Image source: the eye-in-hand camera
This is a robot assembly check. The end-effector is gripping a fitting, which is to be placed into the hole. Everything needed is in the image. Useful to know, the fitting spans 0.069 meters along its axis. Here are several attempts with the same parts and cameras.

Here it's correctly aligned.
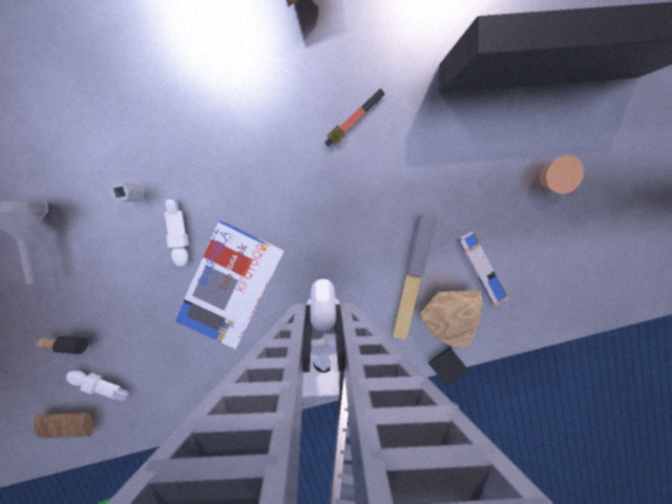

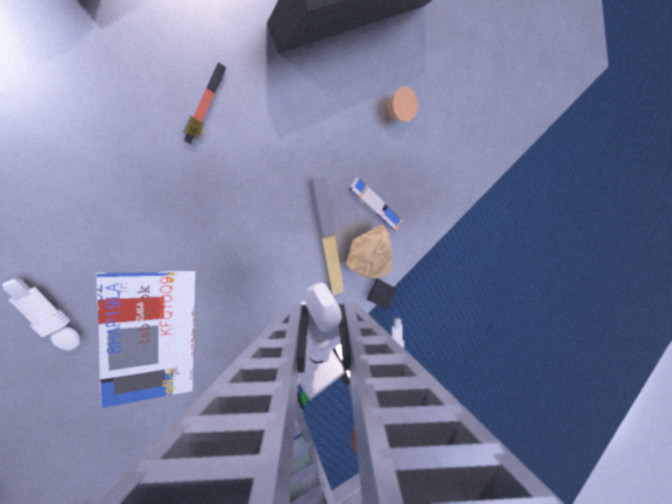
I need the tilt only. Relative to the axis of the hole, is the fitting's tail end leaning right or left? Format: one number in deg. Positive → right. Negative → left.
-1
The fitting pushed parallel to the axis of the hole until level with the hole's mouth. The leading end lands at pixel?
(316, 356)
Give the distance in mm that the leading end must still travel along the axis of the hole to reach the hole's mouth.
Hard to tell from nearly end-on: probably 0 to 16 mm. A side view would settle it.

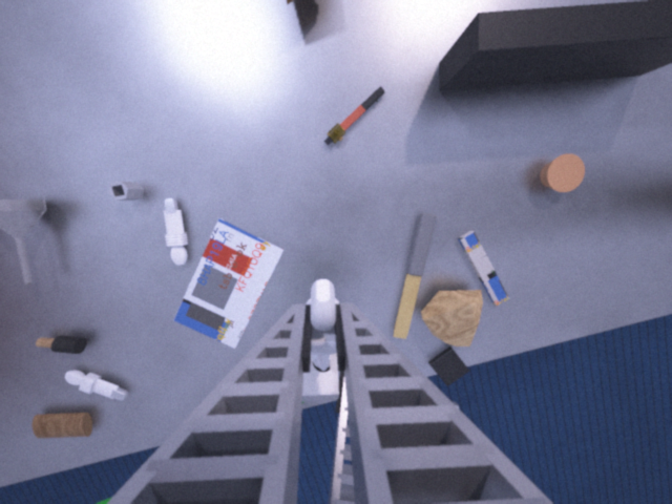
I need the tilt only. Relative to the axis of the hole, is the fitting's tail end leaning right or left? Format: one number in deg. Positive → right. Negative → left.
0
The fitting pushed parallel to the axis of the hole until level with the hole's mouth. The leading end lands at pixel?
(323, 360)
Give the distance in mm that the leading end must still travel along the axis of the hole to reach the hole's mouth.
3 mm

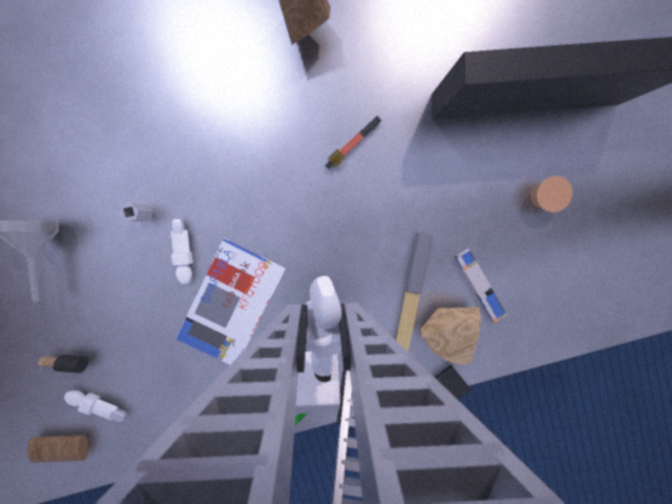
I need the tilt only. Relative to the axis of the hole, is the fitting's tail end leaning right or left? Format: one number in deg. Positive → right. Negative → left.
1
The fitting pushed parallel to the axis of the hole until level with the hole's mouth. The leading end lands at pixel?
(322, 374)
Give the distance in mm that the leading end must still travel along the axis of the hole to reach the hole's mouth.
12 mm

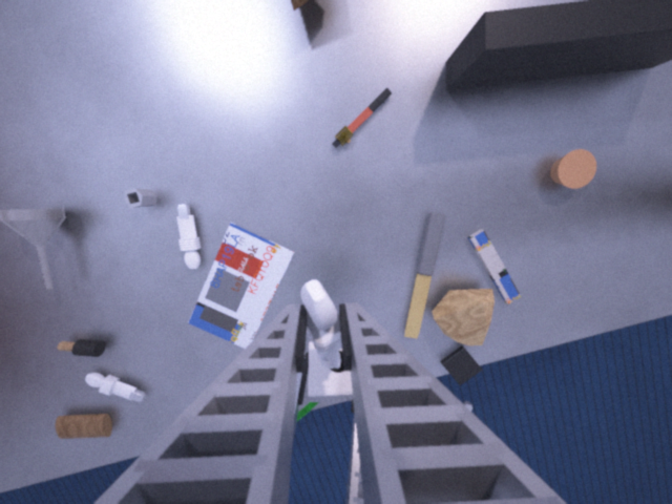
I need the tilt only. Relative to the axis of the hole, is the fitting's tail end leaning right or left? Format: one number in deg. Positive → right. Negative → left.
-3
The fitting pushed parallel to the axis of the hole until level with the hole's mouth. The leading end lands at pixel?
(331, 362)
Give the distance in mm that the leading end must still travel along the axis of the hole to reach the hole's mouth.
6 mm

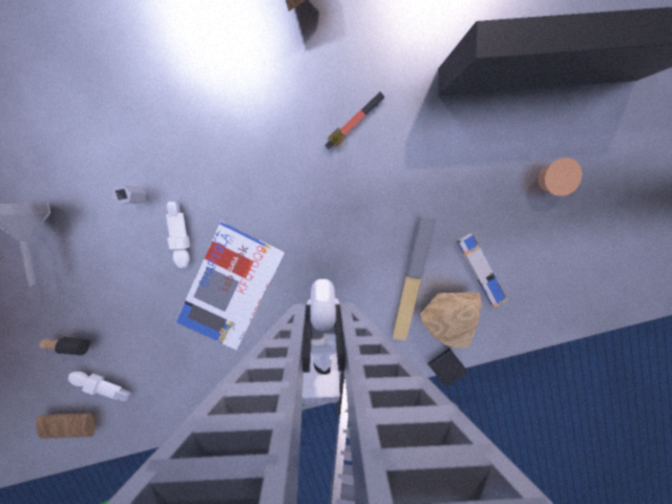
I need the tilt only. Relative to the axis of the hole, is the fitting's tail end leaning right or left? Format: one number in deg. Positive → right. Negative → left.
0
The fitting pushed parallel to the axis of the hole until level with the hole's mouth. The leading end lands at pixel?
(324, 363)
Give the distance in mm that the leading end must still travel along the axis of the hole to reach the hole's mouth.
8 mm
